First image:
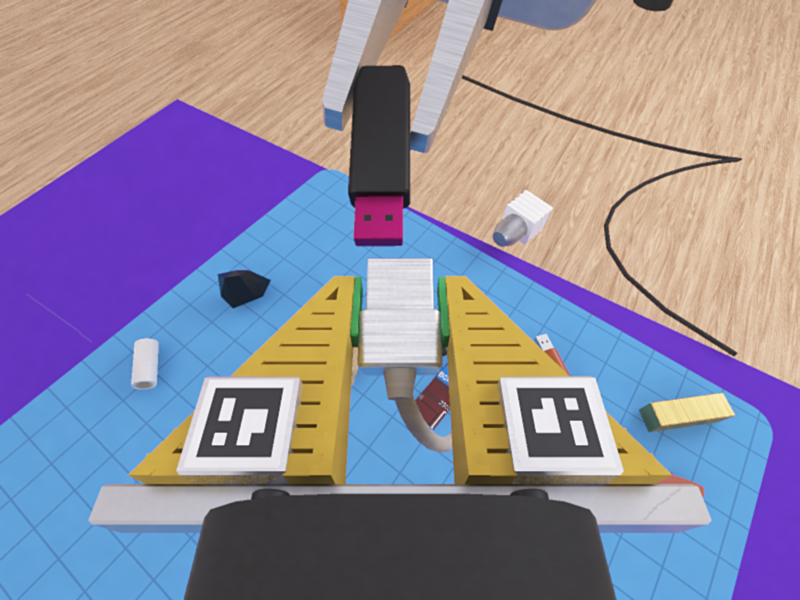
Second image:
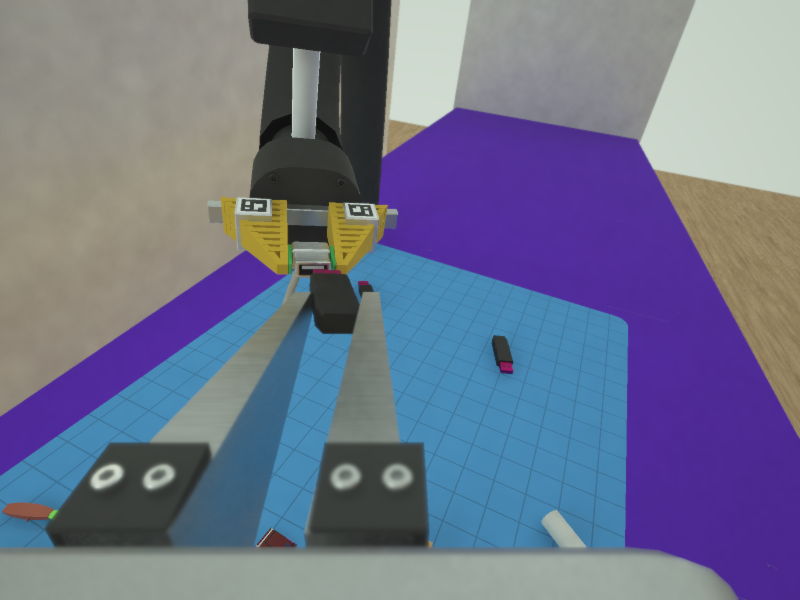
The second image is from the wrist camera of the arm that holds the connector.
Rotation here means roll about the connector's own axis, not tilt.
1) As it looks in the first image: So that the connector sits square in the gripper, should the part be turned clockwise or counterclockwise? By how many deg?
Clockwise, 7°
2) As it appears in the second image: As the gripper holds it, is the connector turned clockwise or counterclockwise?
Clockwise
